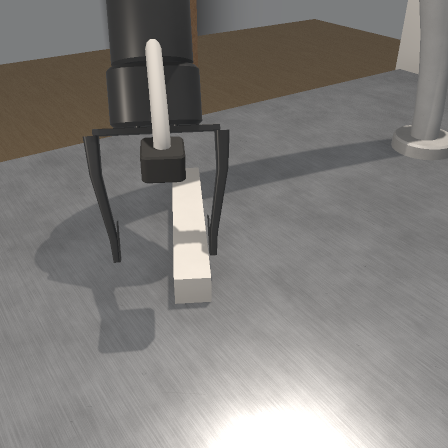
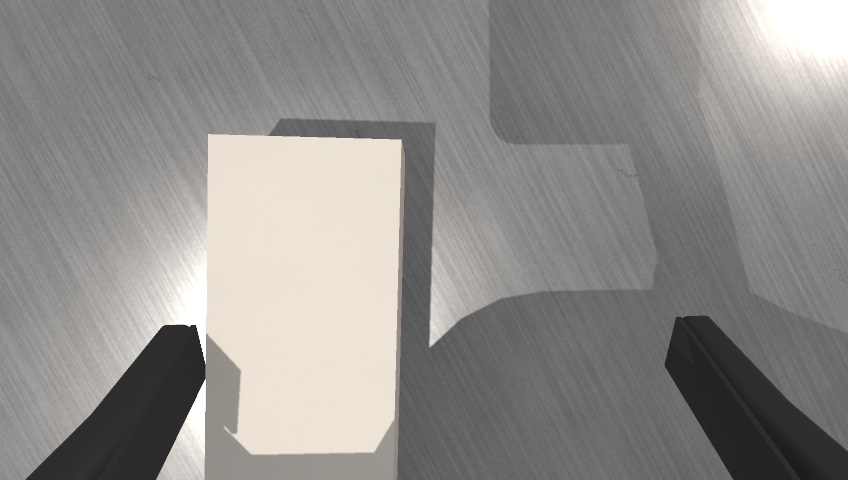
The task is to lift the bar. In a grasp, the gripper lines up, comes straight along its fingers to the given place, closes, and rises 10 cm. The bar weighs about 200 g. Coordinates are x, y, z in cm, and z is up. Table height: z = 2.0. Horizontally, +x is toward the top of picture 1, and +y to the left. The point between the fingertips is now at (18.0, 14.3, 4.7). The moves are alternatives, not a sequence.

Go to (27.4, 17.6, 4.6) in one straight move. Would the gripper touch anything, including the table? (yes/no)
yes

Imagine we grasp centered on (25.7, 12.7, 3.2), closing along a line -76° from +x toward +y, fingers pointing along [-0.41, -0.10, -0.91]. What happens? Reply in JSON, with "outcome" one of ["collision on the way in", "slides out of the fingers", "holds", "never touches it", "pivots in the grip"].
{"outcome": "holds"}

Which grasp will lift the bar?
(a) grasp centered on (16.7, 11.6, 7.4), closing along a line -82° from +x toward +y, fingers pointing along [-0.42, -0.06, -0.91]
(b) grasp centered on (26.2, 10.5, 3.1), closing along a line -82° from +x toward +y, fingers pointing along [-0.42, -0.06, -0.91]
(b)

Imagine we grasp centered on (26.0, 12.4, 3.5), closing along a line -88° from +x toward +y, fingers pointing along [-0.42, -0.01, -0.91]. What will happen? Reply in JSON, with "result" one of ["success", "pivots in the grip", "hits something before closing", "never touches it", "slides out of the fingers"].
{"result": "success"}

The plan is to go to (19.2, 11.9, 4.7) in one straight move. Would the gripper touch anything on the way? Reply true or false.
false

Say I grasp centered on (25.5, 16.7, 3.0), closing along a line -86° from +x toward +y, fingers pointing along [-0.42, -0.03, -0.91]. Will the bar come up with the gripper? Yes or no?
No
